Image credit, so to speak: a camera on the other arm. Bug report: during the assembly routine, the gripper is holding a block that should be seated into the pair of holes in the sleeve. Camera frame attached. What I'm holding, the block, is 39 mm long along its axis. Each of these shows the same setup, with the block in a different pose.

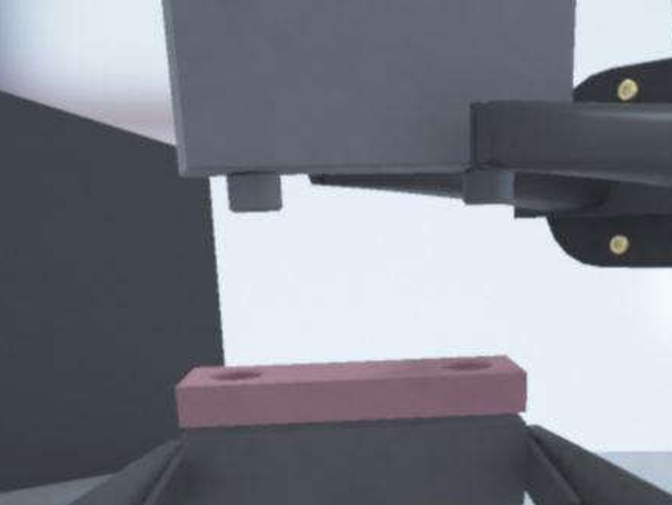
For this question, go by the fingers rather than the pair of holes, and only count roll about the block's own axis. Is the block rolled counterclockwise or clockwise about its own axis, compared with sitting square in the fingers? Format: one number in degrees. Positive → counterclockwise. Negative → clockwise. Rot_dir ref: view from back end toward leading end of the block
-29
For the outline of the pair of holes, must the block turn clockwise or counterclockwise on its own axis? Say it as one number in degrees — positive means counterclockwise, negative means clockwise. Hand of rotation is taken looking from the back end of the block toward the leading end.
-15
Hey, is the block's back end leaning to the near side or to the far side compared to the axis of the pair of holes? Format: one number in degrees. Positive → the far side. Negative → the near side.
0
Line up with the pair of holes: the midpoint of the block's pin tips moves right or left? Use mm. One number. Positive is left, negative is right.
5.5

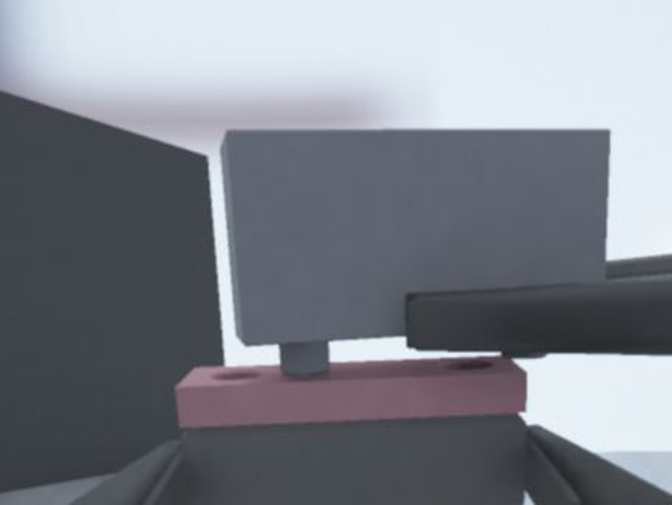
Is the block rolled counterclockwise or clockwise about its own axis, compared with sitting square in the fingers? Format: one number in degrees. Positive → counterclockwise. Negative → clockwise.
12
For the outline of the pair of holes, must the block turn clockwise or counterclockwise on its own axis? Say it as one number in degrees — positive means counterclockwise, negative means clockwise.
-12
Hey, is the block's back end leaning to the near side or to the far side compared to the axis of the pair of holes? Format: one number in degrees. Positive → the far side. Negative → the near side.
2
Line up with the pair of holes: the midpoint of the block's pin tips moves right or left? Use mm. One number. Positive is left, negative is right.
12.2

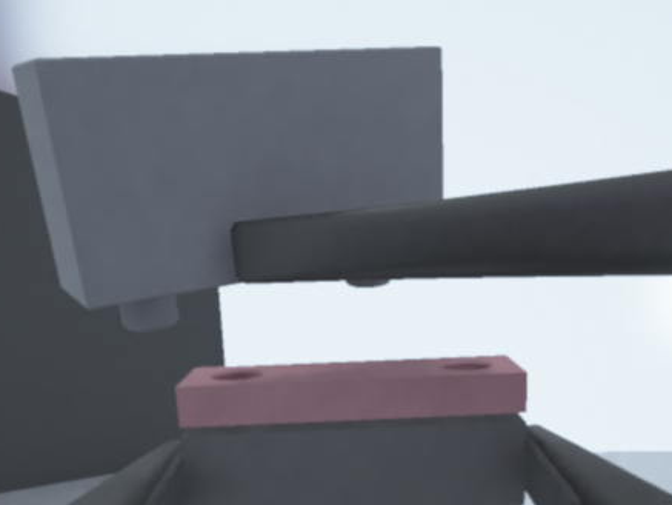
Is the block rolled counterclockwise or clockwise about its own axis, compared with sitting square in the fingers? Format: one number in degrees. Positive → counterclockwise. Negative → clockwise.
29
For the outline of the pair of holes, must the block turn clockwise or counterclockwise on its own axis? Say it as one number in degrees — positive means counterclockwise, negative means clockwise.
-29
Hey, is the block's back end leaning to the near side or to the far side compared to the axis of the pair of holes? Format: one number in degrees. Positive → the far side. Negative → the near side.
-9
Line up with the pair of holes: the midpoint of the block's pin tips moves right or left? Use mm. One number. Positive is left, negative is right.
-14.3

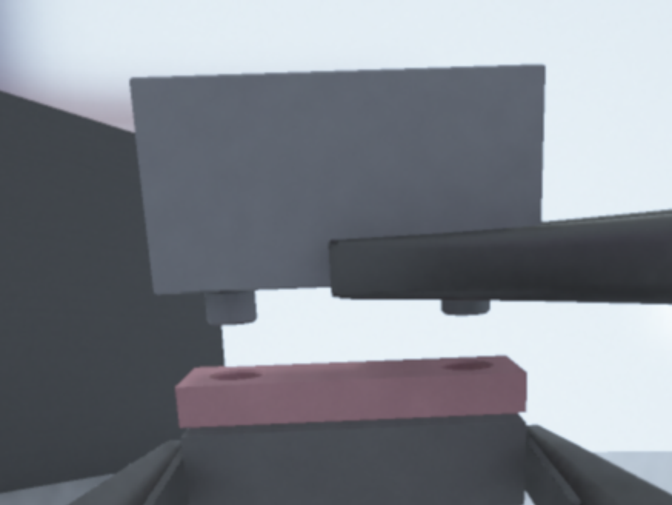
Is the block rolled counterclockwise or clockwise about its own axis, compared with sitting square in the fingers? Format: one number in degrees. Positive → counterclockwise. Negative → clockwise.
0
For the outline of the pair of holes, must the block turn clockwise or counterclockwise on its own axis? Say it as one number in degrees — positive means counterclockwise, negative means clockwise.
0
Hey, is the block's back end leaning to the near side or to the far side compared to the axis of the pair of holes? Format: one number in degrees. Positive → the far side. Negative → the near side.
0
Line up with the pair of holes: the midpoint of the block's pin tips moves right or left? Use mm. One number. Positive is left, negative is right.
0.0

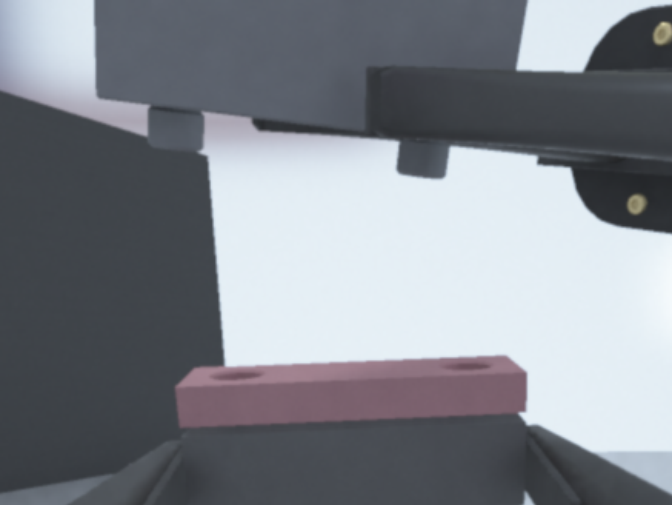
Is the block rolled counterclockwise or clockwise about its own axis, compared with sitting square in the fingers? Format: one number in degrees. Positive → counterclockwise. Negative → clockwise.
-26
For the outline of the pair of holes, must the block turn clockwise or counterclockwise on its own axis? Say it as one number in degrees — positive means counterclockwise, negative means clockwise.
-9
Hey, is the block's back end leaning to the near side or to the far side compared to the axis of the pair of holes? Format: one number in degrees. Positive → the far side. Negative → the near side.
-7
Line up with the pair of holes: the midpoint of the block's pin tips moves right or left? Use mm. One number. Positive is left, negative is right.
-6.8

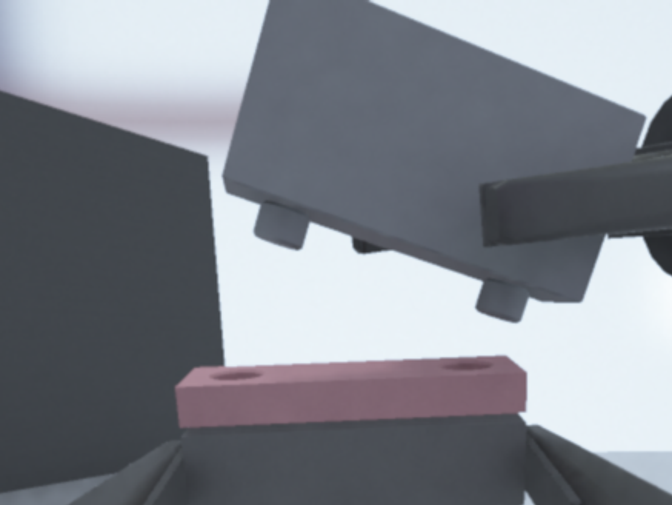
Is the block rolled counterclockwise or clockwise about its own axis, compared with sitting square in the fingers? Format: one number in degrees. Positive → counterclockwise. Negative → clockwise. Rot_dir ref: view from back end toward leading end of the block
-25
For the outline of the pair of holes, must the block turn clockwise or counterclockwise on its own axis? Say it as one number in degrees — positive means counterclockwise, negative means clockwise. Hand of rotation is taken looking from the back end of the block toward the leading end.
-6
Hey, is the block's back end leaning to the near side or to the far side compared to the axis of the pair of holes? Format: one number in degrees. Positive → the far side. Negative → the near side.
8
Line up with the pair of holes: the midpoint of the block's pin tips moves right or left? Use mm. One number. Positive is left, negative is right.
7.4

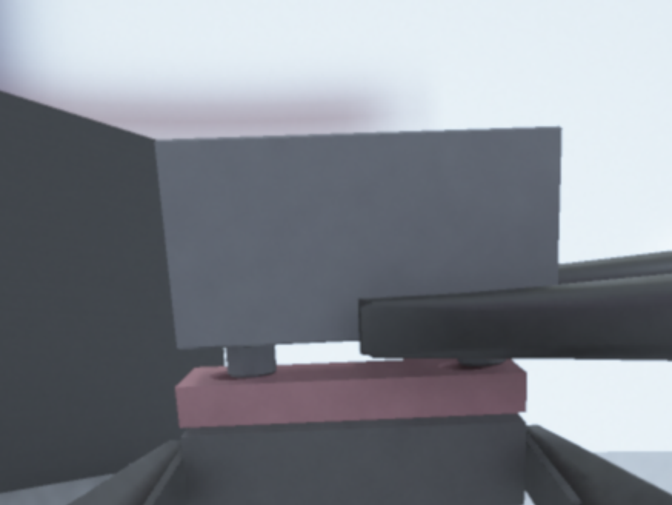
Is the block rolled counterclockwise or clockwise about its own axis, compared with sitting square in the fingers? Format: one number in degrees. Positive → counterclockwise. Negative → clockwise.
-5
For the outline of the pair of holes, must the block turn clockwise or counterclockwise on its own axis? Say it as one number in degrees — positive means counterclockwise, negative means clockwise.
-1
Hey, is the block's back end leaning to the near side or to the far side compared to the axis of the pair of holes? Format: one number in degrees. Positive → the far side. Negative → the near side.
1
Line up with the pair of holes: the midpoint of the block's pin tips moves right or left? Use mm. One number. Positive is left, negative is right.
2.9
